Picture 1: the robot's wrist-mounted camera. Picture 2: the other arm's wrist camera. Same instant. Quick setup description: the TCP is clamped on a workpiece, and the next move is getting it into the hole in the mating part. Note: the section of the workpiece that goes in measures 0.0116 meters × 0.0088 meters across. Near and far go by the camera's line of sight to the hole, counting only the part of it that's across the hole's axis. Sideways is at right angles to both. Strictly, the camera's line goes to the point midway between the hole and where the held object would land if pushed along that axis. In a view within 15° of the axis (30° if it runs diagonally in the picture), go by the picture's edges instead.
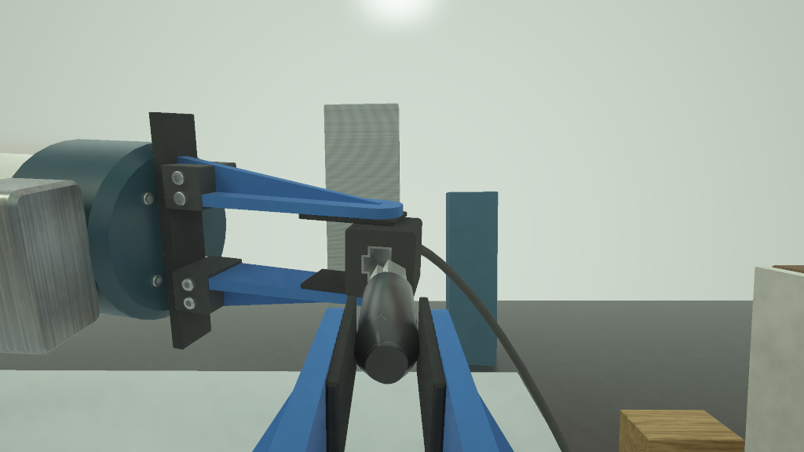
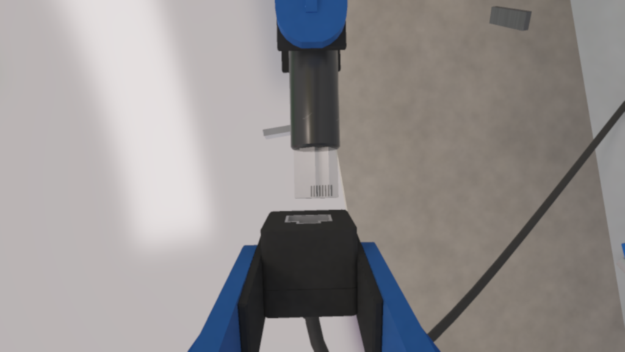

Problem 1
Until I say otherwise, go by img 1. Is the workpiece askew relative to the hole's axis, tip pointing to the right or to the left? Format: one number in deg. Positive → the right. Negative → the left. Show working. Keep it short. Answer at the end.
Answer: Tip at (388, 278)
50 mm back along its center line: (386, 352)
If it were straight, that would be at (351, 349)
The difference has a component of 31.7 px to the right
At about 4.42 px/mm, that's 31.7 / 4.42 = 7.2 mm
Its rear end leans asin(7.2 / 50) = 8° that way, so its tip points to the left
Answer: -8

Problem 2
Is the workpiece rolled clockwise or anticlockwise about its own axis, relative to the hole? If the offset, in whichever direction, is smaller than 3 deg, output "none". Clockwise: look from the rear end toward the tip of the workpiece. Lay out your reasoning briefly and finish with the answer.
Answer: Across its tip, its midline runs from (376, 272) to (399, 284)
Matched to the hole, that would run from (375, 277) to (401, 278)
So it's rolled about 28° clockwise
Answer: clockwise

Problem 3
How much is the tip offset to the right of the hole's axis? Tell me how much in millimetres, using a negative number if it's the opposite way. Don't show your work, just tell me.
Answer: +4.8

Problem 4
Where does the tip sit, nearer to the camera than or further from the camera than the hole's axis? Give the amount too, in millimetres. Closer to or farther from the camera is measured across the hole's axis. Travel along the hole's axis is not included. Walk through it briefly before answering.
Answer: Img 1: tip at (388, 278), hole at (379, 265)
Img 2: tip at (316, 198), hole at (308, 218)
Let g be the gap along the axis, d the offset away from img 1's camera, and s the offset to the right in img 1
s ≈ 4.8 mm
In img 1 it looks 2.1 mm out along the axis: 0.35 g + 0.94 d - 0.04 s = 2.1
In img 2 it looks 6.0 mm out along the axis: 0.98 g - 0.1 d + 0.2 s = 6.0
Solving: g = 5.2 mm, d = 0.5 mm
Answer: 0.5 mm further

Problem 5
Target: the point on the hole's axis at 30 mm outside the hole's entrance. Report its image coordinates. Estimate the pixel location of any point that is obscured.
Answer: (359, 296)

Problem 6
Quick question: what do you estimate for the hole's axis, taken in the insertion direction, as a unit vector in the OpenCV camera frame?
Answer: [0.14, -0.23, 0.96]

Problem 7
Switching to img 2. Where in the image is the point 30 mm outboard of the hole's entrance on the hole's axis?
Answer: (306, 114)

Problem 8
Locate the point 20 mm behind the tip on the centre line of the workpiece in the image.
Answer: (315, 132)

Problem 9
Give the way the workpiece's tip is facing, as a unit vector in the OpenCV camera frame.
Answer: [0.02, 1.00, -0.05]

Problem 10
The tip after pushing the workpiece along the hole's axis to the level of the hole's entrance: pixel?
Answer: (317, 215)

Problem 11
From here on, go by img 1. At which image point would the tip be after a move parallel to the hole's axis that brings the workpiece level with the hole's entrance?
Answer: (390, 273)
